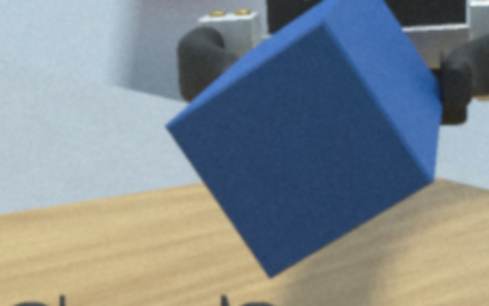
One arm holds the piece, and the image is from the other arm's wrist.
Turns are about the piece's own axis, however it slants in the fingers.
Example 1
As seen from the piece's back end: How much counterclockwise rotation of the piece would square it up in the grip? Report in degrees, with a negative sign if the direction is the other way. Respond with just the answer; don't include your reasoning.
+31
